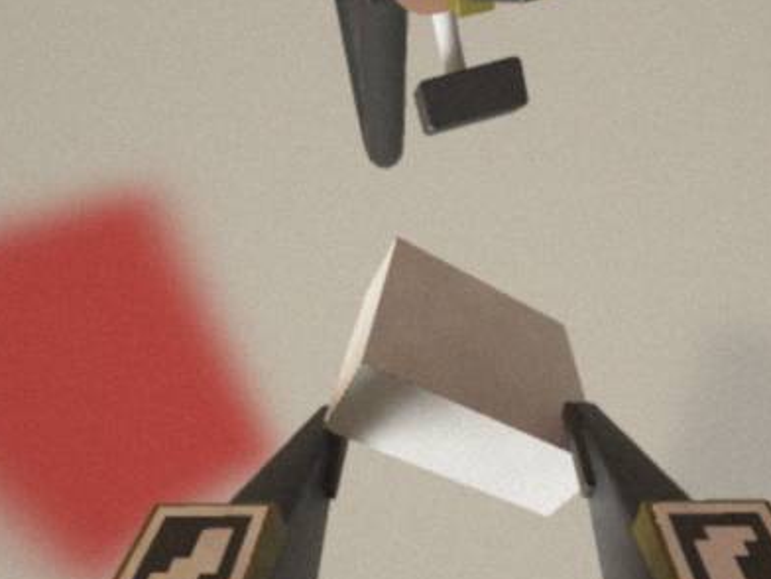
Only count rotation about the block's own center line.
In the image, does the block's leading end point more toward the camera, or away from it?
Away
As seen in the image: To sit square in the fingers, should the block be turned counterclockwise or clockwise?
Counterclockwise
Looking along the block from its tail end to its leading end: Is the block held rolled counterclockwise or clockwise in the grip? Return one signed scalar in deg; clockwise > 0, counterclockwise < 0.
31
